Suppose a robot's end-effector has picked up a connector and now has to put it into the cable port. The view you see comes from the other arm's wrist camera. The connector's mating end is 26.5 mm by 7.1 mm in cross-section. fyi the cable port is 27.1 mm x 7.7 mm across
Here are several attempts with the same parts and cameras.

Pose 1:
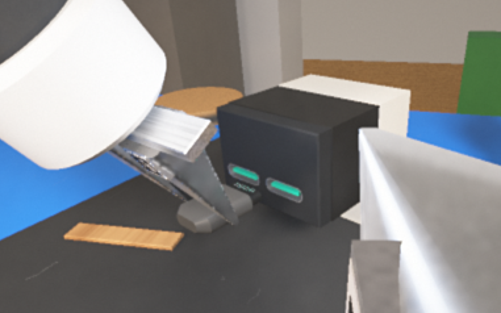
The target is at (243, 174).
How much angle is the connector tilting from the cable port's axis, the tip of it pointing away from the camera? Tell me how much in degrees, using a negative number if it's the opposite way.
-3
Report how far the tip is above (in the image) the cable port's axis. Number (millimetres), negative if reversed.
-10.6
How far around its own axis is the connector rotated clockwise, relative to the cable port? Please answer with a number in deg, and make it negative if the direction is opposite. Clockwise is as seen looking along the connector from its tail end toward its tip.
-1
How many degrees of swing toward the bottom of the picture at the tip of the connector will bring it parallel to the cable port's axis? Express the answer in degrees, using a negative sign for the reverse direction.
0
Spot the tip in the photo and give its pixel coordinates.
(248, 191)

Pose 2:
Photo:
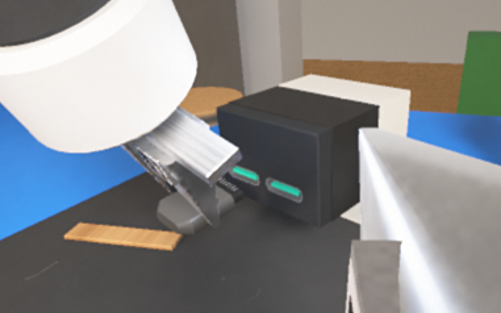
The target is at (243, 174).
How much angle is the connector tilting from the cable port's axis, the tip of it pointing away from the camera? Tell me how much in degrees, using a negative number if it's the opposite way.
-1
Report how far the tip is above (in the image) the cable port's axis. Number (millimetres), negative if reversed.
-2.7
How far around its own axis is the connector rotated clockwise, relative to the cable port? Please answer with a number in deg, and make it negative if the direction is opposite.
+12
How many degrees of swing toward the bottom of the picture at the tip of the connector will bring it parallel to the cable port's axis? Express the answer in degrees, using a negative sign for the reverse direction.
+4
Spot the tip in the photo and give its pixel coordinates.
(229, 186)

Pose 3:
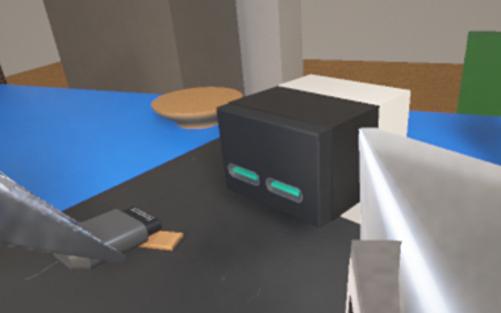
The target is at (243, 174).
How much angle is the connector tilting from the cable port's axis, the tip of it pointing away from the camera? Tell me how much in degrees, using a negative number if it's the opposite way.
+4
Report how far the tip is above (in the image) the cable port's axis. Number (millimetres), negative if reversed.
+1.3
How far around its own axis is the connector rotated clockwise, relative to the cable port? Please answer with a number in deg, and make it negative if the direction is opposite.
+1
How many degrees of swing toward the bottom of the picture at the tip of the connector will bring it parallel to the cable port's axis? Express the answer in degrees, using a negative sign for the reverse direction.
-2
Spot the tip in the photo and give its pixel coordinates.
(146, 218)

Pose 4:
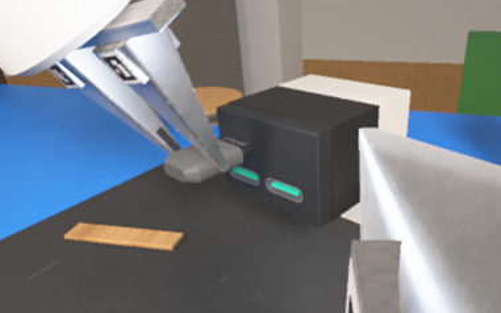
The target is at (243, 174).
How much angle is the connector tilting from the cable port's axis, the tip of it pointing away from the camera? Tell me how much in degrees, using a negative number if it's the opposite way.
0
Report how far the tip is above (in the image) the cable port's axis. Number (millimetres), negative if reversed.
+17.4
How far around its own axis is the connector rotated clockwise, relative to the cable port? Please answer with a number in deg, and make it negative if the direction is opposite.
+1
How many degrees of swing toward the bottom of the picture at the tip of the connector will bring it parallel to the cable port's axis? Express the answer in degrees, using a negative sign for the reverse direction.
0
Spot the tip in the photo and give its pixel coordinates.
(238, 145)

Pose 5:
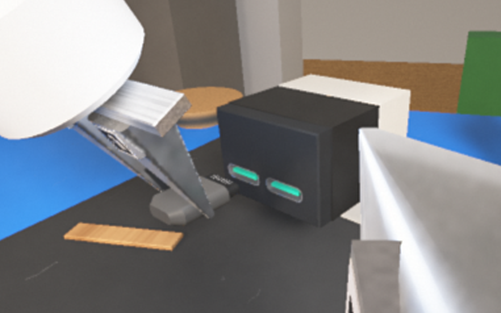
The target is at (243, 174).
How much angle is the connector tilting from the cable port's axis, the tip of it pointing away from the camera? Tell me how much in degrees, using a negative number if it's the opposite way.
0
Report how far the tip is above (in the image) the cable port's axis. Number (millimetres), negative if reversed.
0.0
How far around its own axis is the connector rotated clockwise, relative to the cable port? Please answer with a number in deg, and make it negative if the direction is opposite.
0
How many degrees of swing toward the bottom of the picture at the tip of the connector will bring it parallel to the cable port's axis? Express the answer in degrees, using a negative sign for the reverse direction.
0
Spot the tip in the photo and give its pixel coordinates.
(225, 183)

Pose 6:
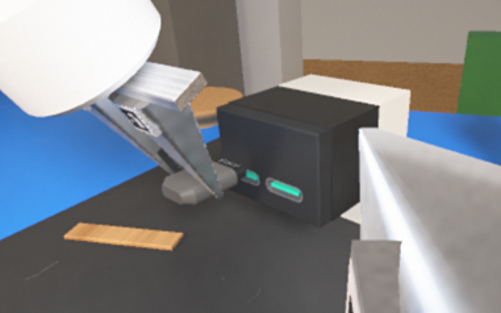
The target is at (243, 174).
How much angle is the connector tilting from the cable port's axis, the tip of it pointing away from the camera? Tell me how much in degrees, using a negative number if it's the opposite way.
0
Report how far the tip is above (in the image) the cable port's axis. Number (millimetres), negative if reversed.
+7.1
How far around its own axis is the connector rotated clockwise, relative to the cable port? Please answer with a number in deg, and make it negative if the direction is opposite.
0
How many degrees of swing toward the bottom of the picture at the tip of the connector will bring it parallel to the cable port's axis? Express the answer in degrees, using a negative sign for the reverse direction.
0
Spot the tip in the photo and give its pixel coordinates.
(232, 167)

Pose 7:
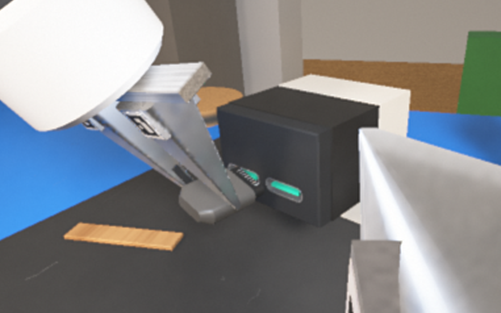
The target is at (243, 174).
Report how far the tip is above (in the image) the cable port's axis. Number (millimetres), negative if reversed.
-5.1
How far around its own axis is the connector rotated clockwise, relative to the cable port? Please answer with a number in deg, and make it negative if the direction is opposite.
+19
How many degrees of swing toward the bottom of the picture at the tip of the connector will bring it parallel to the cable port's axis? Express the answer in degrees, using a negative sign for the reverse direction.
-1
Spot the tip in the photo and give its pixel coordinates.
(250, 180)

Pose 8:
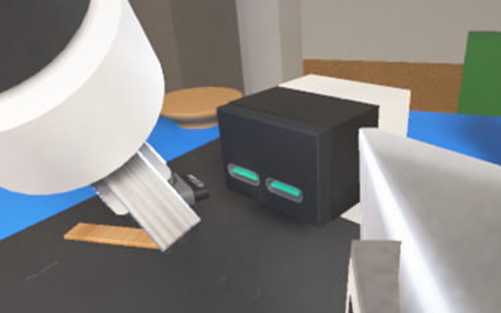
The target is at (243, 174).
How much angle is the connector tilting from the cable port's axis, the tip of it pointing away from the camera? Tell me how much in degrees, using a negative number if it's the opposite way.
-10
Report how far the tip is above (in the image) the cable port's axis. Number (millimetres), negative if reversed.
+5.4
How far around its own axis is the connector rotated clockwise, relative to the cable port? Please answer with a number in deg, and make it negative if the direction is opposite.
+2
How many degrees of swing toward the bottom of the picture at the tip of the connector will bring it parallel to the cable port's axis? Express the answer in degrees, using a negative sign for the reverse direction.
-10
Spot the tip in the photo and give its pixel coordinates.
(199, 185)
